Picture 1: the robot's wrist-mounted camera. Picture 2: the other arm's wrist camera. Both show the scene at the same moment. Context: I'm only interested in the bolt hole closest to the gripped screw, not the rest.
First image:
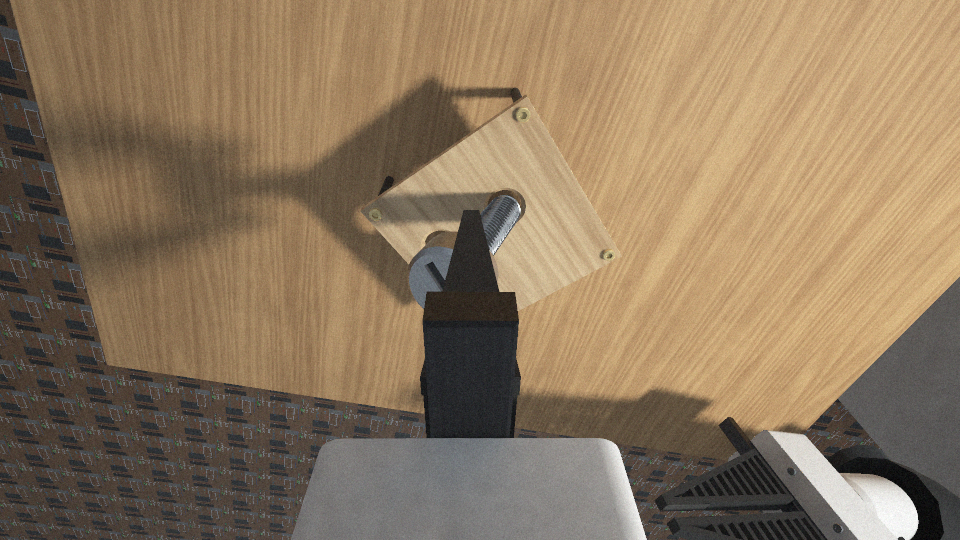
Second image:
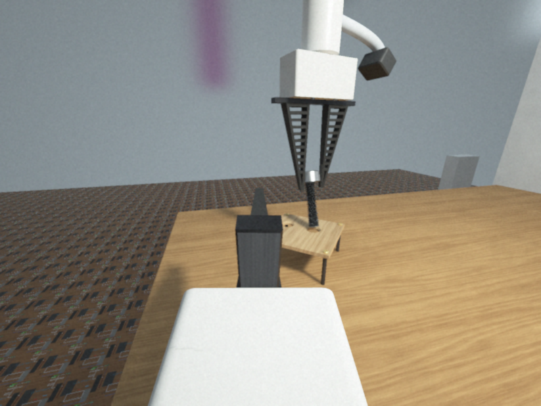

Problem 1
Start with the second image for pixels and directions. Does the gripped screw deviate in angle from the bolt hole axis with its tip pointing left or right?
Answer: Right
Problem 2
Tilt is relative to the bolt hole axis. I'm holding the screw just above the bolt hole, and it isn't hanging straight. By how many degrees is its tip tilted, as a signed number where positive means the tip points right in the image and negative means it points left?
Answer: 10°
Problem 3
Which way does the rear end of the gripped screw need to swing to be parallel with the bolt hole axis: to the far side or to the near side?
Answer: Near side
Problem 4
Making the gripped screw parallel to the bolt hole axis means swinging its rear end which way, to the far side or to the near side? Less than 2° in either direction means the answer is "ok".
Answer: Near side
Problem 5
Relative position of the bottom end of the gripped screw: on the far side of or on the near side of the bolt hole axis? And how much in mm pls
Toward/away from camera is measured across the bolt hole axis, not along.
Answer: Far side, 0.4 mm
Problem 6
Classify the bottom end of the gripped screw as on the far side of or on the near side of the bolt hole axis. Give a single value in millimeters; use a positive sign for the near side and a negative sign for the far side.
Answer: -0.4
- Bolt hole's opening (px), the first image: [504, 207]
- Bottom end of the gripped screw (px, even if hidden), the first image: [505, 209]
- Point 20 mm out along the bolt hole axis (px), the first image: [507, 226]
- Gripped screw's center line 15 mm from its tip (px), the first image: [496, 220]
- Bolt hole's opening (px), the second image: [313, 229]
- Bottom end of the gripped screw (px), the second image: [314, 226]
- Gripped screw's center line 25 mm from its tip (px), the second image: [312, 209]
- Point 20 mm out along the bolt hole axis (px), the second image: [314, 216]
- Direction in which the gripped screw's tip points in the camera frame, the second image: [0.10, 0.99, 0.00]
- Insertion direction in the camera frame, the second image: [0.01, 0.95, 0.33]
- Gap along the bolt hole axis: 4.3 mm
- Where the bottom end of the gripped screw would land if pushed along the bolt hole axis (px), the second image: [313, 229]
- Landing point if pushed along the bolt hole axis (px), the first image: [505, 205]
